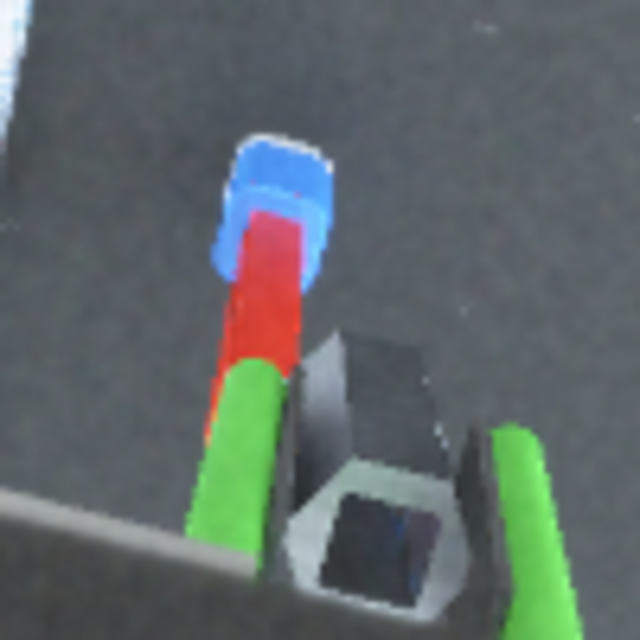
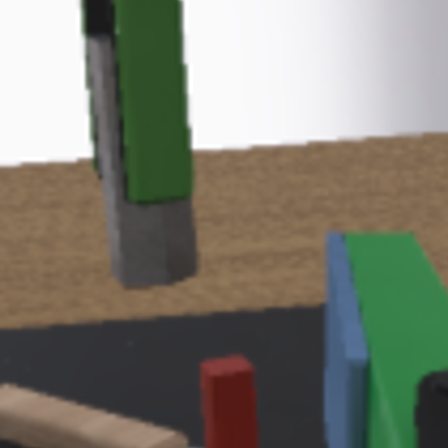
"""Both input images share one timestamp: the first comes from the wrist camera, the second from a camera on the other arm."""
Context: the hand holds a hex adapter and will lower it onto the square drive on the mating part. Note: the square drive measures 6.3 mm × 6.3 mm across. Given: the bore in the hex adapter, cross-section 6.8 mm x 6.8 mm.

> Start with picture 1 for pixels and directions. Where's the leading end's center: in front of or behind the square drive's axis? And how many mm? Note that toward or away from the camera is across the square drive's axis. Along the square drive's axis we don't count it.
6 mm in front
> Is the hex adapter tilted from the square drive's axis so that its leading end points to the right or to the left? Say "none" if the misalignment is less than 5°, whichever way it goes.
none
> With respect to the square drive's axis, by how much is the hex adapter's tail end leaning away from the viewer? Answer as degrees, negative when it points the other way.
-0.8
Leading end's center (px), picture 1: [360, 403]
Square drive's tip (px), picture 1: [250, 420]
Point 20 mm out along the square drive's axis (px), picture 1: [241, 495]
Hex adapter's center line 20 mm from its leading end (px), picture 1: [370, 480]
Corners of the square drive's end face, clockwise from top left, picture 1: [224, 374], [297, 396], [275, 464], [203, 443]
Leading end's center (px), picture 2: [155, 276]
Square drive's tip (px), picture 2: [226, 365]
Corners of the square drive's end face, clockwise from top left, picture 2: [198, 362], [240, 355], [254, 368], [211, 376]
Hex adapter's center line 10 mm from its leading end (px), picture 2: [148, 209]
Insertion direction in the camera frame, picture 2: [0.06, 0.98, 0.17]
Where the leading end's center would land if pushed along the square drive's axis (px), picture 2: [162, 359]
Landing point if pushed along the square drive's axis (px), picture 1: [358, 361]
